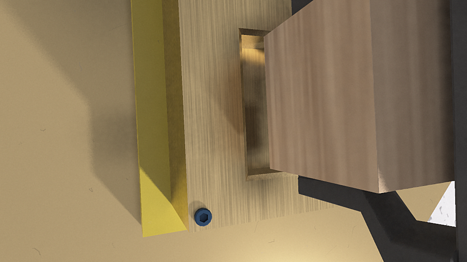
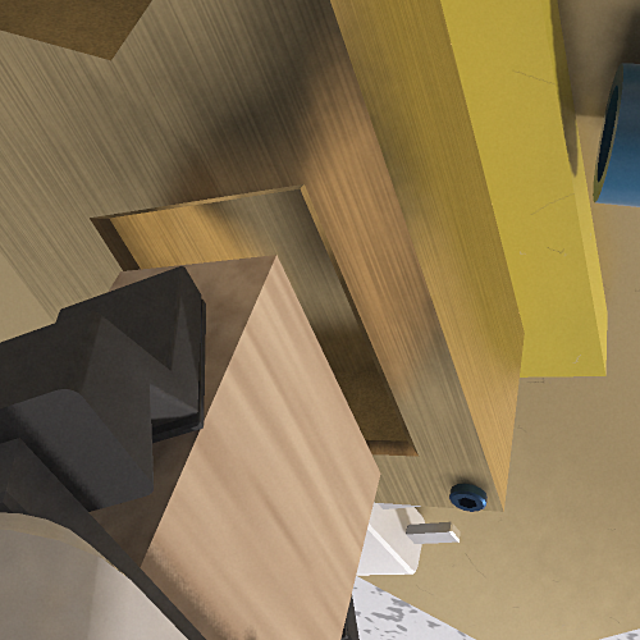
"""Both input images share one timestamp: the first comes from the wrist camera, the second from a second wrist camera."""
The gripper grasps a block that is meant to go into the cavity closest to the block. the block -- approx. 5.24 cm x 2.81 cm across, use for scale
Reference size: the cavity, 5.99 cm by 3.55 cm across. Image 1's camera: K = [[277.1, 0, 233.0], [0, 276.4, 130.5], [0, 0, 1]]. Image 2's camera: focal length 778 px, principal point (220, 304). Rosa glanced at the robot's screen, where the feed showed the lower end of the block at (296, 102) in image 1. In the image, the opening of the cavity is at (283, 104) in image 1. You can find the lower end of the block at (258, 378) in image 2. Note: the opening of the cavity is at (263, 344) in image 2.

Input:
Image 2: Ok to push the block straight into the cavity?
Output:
Yes. It's lined up and straight, so slide it straight in.
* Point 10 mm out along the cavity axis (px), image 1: (296, 101)
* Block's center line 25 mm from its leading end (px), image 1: (339, 93)
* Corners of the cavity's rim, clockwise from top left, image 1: (243, 33), (314, 39), (320, 168), (249, 176)
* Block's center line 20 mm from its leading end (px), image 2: (219, 476)
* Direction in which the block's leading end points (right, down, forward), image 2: [0.33, -0.70, 0.64]
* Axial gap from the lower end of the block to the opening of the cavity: 7.9 mm
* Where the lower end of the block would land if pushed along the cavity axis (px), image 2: (271, 344)
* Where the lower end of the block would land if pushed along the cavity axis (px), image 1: (286, 104)
